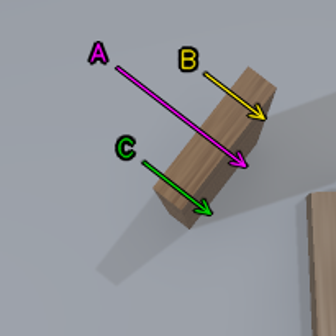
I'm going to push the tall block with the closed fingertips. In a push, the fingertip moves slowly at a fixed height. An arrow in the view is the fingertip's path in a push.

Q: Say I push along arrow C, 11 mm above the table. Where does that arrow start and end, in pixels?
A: From (144, 162) to (209, 213)

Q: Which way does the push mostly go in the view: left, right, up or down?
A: right

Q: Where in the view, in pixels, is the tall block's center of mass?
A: (213, 161)

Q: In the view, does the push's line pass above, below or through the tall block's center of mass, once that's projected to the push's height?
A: Below it

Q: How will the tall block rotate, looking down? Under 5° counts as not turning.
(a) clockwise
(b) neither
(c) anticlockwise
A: c
